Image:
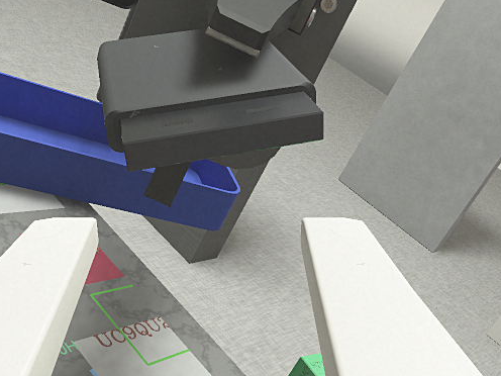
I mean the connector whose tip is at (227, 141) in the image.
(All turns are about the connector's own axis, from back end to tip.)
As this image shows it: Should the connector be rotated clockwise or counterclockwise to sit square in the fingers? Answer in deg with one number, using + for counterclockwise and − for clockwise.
-29
